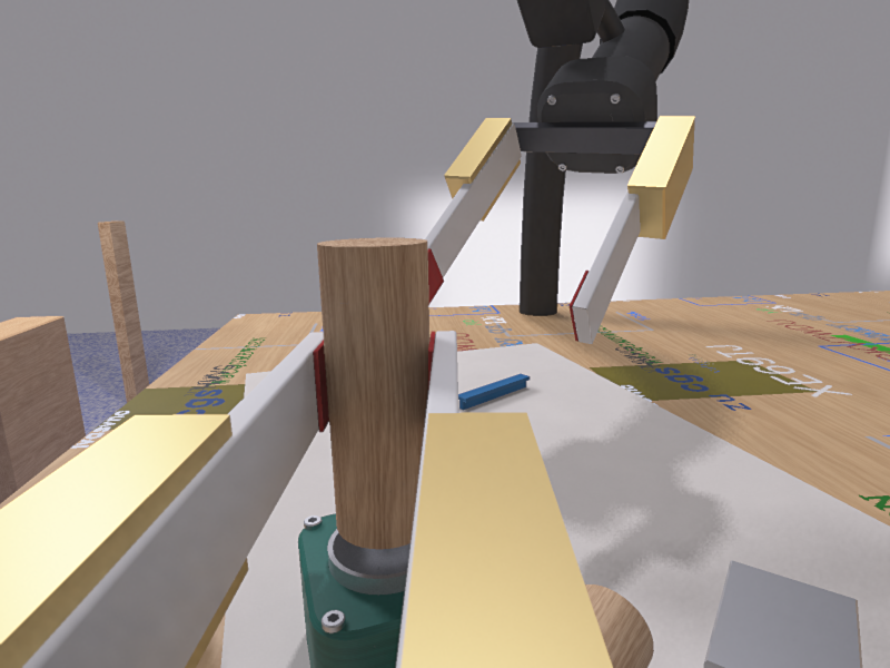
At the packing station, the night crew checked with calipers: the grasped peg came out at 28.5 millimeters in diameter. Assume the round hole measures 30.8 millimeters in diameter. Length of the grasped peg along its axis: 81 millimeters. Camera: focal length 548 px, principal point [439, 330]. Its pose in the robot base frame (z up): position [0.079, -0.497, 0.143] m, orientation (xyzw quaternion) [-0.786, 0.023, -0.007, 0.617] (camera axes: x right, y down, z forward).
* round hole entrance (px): [384, 540]
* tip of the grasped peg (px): [385, 519]
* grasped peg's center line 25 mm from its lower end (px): [381, 440]
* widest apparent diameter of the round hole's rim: 103 px
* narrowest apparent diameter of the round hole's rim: 62 px
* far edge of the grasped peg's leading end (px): [384, 494]
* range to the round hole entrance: 17.7 cm
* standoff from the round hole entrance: 7.8 mm
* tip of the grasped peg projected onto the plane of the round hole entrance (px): [386, 542]
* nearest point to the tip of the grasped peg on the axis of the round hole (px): [383, 517]
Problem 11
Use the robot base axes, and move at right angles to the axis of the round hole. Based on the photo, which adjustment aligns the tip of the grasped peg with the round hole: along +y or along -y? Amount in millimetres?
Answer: 0.8 mm +y
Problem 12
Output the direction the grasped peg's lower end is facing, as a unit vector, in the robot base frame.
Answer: [0.00, 0.00, -1.00]
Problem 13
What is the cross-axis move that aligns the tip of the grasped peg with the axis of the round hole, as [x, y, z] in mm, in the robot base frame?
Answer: [-0.6, 0.8, 0.0]
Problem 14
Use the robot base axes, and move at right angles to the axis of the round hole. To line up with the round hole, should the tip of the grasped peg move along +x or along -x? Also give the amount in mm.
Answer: 0.6 mm -x
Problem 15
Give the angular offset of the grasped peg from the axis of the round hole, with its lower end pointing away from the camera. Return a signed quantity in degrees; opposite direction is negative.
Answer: 0
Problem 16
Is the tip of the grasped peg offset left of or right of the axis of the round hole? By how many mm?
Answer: 0.5 mm right
